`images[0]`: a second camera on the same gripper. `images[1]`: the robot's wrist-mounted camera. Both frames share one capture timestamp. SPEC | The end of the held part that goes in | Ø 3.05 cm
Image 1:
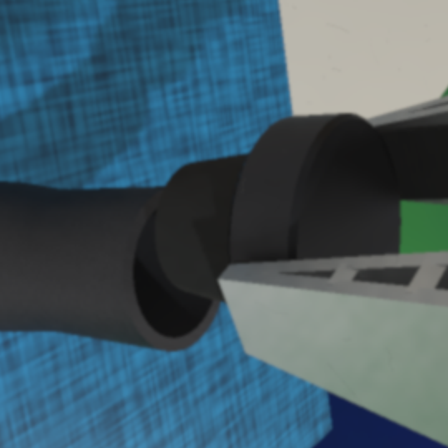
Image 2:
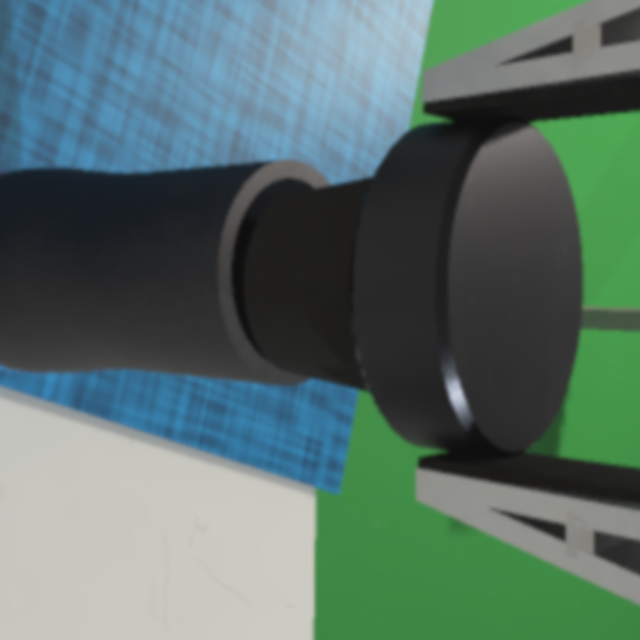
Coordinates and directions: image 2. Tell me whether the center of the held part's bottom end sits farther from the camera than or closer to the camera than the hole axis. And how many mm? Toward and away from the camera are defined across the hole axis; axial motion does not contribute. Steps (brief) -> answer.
Image 2: leading end at (298, 282), hole at (292, 272)
Image 1: leading end at (195, 226), hole at (178, 268)
Let g be the gap along the axis, d the offset away from image 2's camera, and s the offset downward in image 2
s ≈ 1.6 mm
In image 2 it looks 0.9 mm out along the axis: 0.8 g + 0.6 d = 0.9
In image 1 it looks -8.7 mm across the axis (down is positive): 0.79 d + 0.61 s = -8.7
Solving: g = 10.3 mm, d = -12.2 mm
Final answer: Closer, 12.2 mm

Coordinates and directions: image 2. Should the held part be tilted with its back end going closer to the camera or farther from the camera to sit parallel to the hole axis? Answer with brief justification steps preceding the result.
If it were straight, the held part would be seen about 53° from end-on
It's seen about 56° from end-on
Its back end leans 56 - 53 = 3° farther from the camera, so its leading end points closer to the camera
Final answer: Closer

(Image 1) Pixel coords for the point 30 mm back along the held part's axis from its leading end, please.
(336, 236)

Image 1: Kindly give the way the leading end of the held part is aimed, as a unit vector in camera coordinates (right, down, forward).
[-0.71, -0.04, 0.70]

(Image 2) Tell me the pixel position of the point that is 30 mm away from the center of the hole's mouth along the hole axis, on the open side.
(464, 274)

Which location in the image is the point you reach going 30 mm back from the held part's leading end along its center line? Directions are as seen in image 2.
(497, 286)

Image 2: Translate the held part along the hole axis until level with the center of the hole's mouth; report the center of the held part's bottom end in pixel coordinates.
(244, 281)

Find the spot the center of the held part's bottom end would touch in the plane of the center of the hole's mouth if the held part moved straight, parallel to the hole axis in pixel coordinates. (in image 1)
(156, 226)

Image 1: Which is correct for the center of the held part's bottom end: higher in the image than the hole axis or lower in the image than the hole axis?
Higher

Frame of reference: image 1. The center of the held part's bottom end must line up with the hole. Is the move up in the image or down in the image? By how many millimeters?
Down, 9.0 mm
